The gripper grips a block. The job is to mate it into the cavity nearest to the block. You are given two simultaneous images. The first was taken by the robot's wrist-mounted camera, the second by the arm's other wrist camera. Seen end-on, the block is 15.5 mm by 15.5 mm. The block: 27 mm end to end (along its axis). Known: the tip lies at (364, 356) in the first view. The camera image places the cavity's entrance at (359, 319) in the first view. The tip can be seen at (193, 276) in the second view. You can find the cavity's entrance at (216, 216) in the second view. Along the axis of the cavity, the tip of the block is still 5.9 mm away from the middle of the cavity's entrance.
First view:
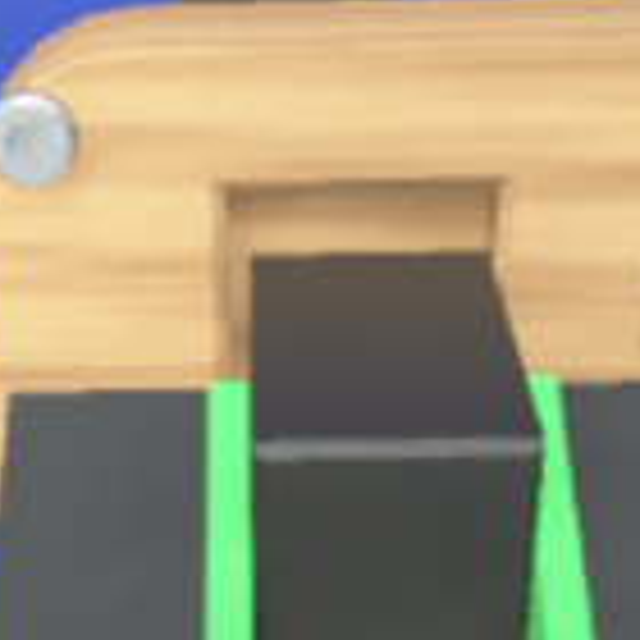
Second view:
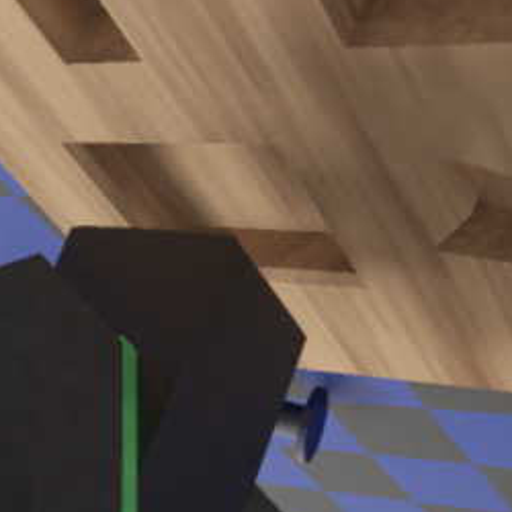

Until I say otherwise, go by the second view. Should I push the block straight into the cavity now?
Yes. It's lined up and straight, so push it straight in.
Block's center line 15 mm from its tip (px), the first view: (378, 464)
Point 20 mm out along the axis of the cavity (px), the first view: (377, 456)
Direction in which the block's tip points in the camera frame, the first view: [0.03, -0.55, 0.83]
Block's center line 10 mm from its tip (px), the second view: (152, 381)
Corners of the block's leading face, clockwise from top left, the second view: (83, 225), (231, 232), (300, 326), (160, 314)
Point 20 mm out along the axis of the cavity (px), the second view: (134, 426)
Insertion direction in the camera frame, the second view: [0.35, -0.89, 0.29]
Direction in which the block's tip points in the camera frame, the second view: [0.35, -0.89, 0.29]
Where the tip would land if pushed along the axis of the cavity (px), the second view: (216, 216)
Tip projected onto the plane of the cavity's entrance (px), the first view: (359, 319)
